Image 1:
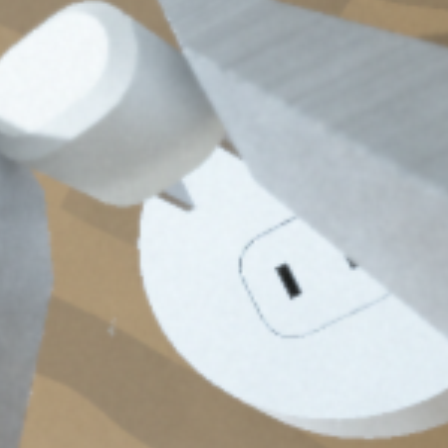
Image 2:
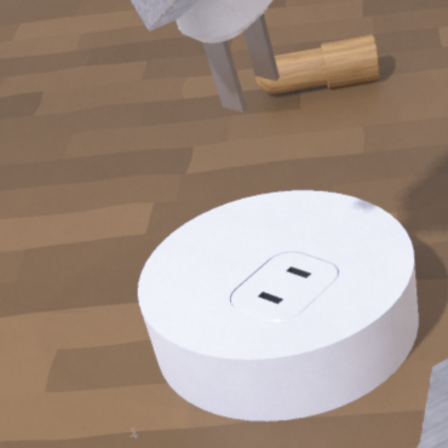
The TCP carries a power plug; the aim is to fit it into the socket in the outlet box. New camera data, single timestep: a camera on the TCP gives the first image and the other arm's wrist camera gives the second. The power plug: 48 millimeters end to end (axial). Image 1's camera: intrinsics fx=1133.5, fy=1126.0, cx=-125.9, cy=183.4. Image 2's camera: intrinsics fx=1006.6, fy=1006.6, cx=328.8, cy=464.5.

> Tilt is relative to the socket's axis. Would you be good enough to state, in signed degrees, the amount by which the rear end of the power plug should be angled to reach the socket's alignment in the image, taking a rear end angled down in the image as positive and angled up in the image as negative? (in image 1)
-2.7°
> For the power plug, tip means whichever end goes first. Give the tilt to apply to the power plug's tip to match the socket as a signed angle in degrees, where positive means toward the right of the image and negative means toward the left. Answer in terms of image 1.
-6.8°
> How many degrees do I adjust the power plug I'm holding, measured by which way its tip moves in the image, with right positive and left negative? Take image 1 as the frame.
-6.8°
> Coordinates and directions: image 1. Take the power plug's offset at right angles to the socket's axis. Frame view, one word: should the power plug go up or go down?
up
